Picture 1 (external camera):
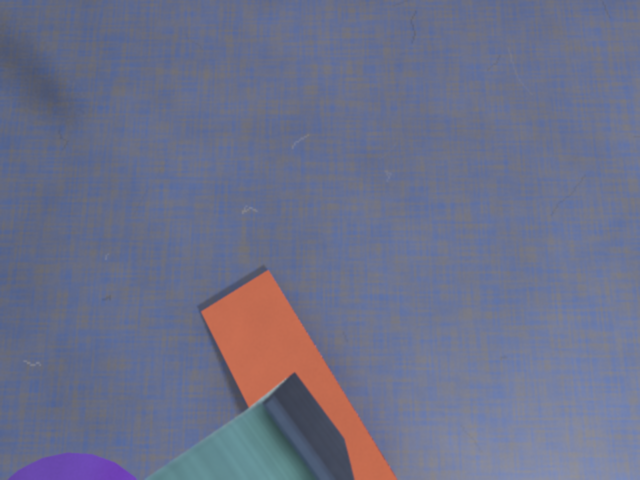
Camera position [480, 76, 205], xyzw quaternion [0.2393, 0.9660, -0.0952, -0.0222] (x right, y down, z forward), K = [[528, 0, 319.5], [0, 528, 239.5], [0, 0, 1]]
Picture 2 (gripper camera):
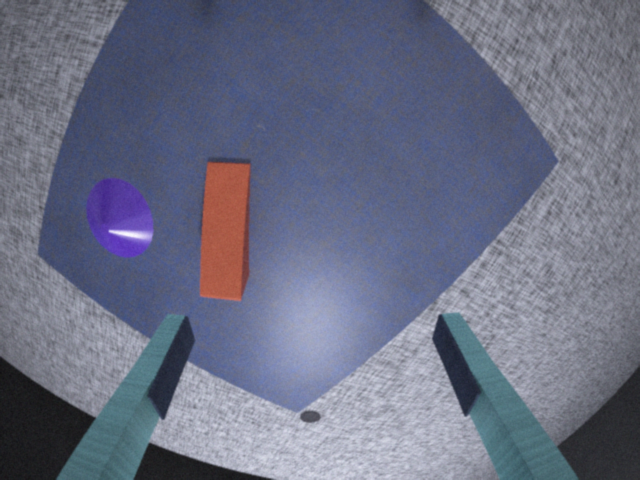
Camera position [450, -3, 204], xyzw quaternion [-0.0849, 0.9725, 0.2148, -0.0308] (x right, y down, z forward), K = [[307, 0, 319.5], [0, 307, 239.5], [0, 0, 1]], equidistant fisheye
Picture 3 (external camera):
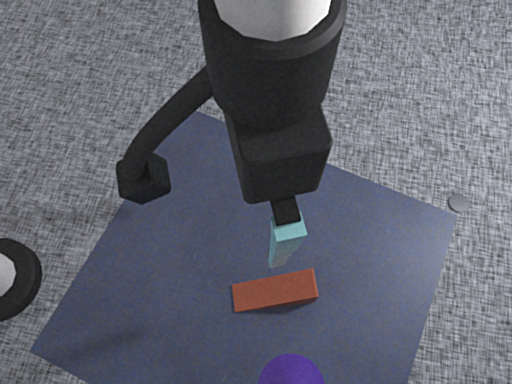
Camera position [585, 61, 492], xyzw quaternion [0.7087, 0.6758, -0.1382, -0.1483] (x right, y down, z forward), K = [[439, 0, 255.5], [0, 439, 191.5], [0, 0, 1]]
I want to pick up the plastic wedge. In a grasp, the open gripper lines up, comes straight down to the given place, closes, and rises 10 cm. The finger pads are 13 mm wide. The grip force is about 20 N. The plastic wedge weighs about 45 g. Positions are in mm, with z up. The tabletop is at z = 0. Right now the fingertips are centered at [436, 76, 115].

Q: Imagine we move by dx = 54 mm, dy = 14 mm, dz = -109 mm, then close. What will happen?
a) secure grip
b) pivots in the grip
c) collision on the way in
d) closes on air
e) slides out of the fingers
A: a

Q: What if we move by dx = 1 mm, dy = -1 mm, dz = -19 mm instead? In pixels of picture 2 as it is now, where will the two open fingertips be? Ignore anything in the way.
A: [203, 298] and [421, 297]

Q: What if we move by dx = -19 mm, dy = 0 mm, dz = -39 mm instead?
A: [252, 284] and [441, 280]

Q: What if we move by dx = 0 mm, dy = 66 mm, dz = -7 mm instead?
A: [206, 404] and [383, 406]

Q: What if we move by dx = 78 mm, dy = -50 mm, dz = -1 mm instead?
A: [30, 187] and [247, 165]

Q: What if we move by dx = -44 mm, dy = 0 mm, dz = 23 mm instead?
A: [296, 392] and [536, 363]

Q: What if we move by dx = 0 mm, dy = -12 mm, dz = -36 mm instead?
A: [214, 260] and [418, 259]

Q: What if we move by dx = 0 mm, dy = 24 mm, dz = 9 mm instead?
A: [190, 382] and [419, 382]

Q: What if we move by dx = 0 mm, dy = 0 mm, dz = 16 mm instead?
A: [179, 355] and [447, 353]
